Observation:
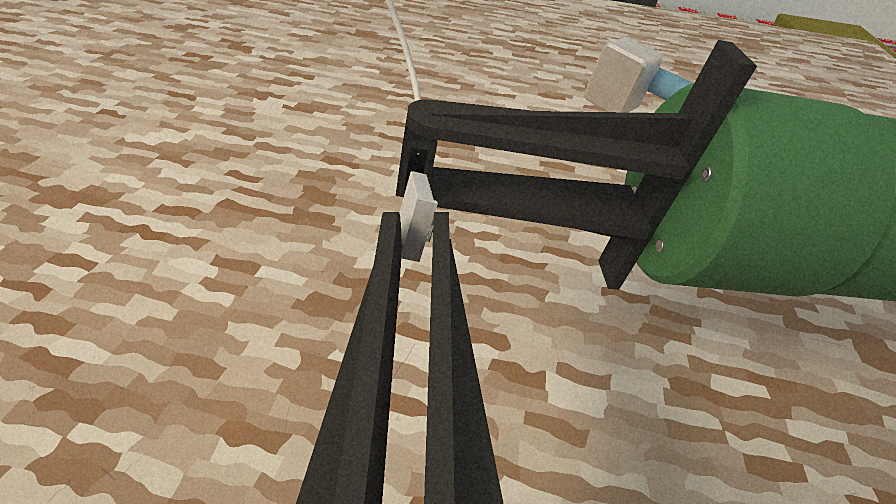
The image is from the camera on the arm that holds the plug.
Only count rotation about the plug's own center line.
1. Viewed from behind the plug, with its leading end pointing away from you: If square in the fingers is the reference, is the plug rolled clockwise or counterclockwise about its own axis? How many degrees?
17° clockwise
